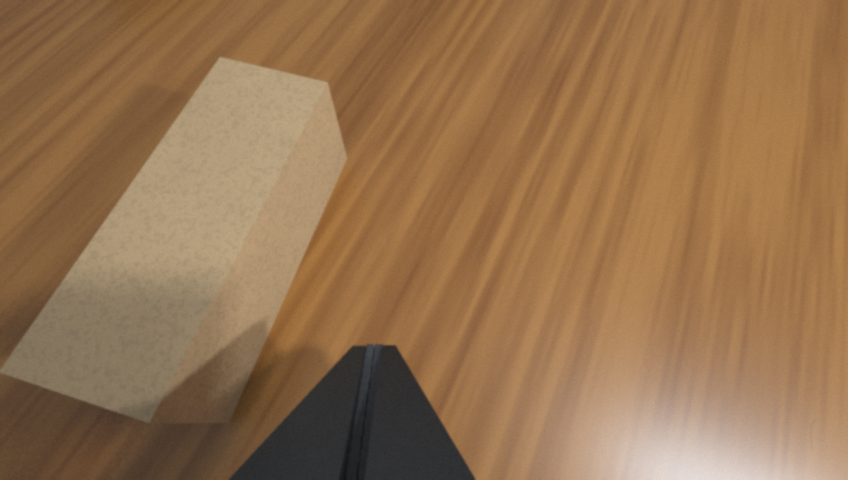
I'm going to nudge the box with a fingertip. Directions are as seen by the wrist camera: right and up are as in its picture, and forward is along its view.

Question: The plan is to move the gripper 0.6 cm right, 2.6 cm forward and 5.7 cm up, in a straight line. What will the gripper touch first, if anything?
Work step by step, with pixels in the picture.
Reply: Path of the gripper's tip: [375, 361] to [404, 160]
Height above the table: 3.8 cm to 3.8 cm
Nothing is in the way.
Answer: Nothing

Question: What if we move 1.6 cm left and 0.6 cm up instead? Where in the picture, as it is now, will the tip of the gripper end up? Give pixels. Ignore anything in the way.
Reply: [315, 339]

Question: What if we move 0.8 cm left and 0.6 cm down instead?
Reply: [344, 385]
